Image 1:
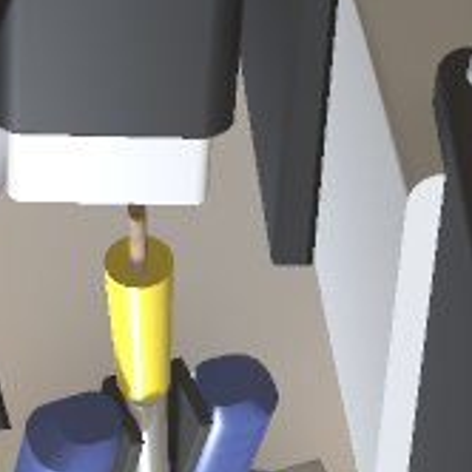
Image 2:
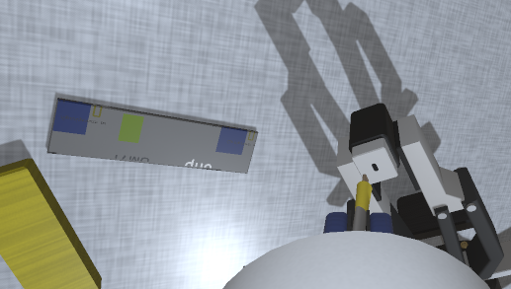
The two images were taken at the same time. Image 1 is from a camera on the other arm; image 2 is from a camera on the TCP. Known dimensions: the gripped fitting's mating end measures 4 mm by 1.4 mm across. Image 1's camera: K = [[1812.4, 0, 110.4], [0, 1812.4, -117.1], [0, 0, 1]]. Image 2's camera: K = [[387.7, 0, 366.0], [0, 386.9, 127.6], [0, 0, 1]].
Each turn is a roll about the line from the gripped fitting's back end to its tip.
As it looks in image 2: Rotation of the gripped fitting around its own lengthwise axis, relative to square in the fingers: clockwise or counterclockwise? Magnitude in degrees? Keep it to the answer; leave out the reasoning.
Counterclockwise, 22°
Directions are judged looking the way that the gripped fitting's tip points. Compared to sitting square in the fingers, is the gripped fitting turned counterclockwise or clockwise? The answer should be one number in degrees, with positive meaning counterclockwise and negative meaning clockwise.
22
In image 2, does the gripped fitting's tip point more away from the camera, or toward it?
Away
